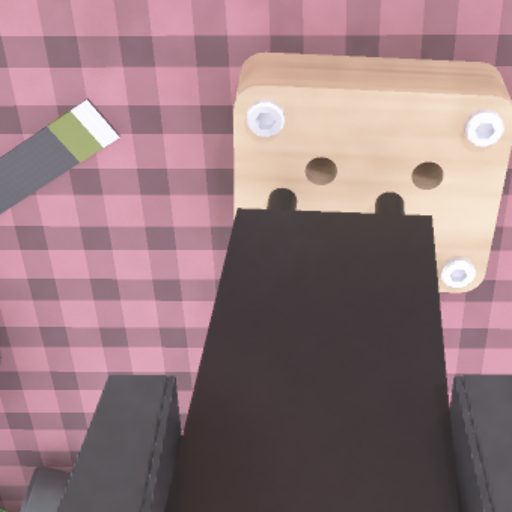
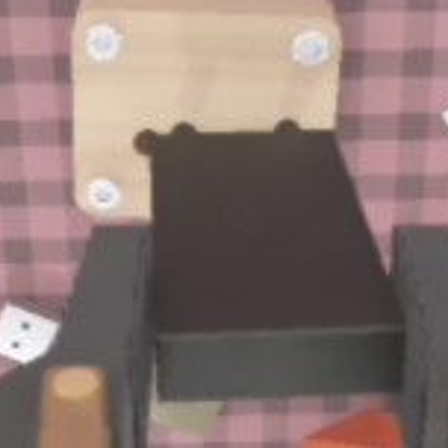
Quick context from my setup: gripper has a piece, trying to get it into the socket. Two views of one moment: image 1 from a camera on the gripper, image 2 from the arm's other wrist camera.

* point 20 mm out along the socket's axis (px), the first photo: (380, 236)
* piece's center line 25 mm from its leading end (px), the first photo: (329, 287)
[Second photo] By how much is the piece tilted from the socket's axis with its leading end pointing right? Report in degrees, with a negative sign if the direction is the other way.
-3
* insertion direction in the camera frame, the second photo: [-0.02, -0.45, 0.89]
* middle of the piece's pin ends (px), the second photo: (235, 131)
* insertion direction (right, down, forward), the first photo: [0.02, -0.59, 0.81]
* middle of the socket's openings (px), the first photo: (374, 173)
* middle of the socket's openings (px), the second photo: (198, 144)
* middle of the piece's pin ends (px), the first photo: (336, 200)
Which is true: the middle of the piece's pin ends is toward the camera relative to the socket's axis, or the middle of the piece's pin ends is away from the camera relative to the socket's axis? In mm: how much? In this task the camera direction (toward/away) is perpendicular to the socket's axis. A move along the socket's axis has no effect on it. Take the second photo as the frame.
3.7 mm toward
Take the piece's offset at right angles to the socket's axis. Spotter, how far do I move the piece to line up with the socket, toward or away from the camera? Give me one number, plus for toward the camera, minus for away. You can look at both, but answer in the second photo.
-3.7 mm
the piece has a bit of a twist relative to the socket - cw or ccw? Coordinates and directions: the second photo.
ccw
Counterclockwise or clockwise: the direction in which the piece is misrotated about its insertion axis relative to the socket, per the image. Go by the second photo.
counterclockwise
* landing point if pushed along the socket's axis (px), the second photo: (234, 125)
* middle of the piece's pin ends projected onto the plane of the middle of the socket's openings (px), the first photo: (335, 192)
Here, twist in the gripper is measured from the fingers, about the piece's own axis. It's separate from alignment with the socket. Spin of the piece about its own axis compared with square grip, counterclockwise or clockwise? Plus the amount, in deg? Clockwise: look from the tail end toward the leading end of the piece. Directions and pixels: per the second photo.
0°
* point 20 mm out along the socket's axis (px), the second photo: (198, 192)
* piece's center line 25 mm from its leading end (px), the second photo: (247, 191)
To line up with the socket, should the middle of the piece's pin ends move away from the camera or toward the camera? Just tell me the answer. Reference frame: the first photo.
toward
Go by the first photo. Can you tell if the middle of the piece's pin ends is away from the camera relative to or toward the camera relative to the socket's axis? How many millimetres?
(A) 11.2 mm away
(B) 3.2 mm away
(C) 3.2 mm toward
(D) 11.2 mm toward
B
